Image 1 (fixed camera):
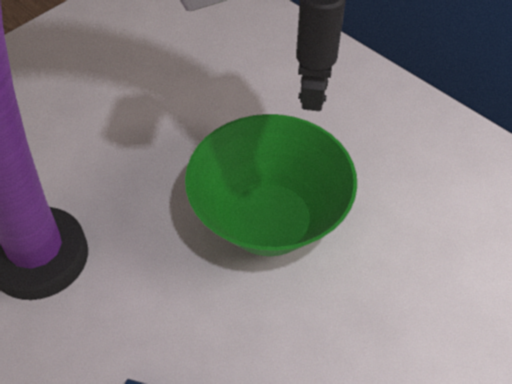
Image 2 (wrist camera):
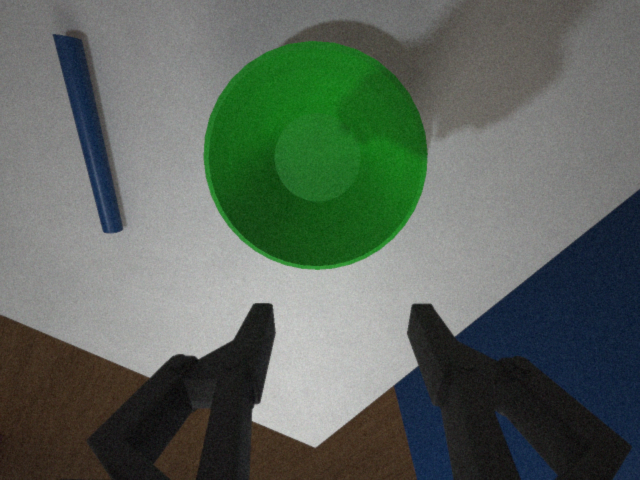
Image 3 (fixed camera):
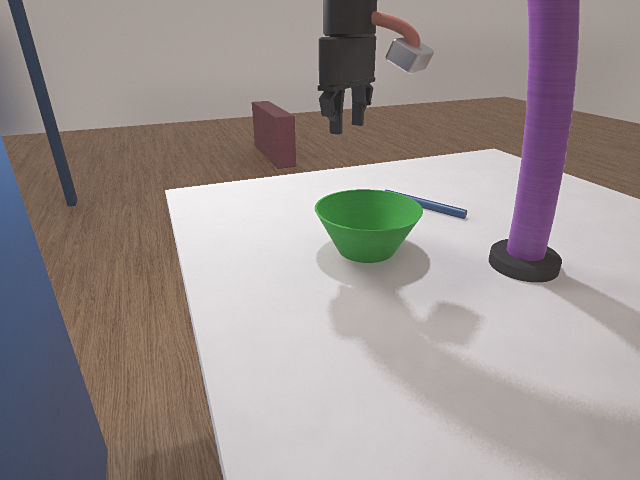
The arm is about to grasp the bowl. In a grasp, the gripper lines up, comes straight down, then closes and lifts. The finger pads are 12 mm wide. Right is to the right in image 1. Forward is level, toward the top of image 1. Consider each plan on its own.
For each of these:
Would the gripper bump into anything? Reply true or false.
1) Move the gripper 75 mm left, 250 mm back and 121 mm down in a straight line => false
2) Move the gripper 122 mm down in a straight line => false
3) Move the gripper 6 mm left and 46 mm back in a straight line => false
